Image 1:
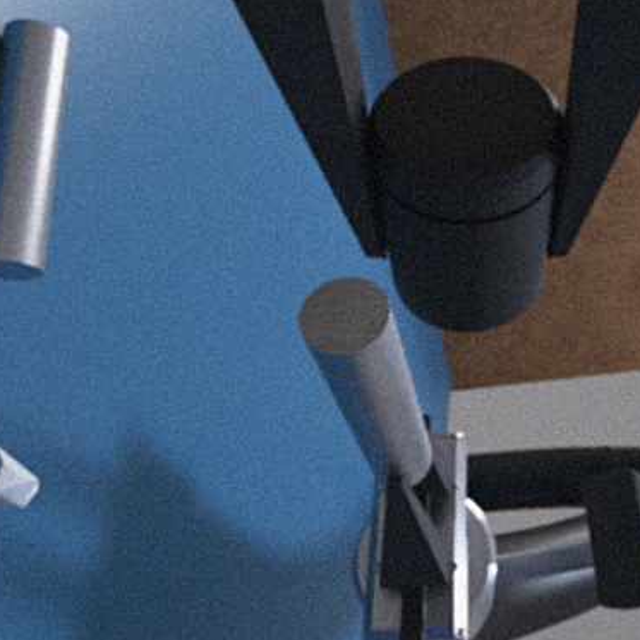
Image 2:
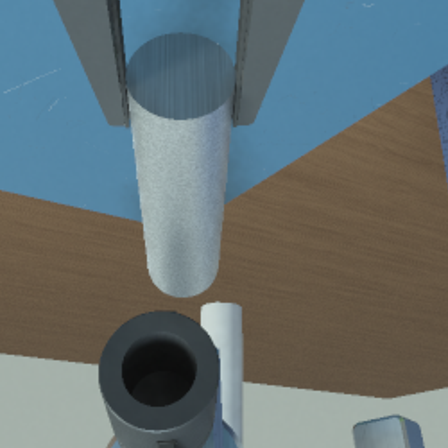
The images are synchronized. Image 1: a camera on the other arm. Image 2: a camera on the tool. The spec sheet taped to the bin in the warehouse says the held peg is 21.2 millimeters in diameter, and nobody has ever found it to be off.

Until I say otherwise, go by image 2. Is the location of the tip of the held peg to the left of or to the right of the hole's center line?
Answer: Right

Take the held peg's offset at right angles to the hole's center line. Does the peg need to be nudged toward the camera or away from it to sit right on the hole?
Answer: Toward it

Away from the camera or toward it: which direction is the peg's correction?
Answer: Toward the camera.

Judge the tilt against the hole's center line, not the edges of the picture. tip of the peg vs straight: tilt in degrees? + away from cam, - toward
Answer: +3°

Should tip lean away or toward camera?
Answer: toward

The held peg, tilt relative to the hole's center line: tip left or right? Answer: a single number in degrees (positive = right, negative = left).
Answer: 0

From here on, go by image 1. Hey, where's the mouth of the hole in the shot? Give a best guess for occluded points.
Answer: [467, 268]

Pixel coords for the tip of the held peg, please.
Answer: [344, 314]

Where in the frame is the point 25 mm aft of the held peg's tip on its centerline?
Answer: [364, 364]

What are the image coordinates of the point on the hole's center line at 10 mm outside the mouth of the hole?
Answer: [468, 292]

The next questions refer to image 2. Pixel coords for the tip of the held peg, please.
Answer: [183, 263]

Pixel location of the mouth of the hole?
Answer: [159, 368]

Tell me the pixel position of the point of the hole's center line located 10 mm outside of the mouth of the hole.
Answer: [158, 356]

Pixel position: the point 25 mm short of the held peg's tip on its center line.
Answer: [182, 227]

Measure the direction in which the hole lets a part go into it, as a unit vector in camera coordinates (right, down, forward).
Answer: [-0.05, 0.60, 0.80]

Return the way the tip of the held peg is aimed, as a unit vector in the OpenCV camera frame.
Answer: [-0.05, 0.55, 0.83]

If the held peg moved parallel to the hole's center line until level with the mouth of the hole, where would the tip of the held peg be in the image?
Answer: [183, 274]

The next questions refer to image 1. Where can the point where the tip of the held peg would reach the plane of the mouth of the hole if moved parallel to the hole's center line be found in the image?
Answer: [339, 295]
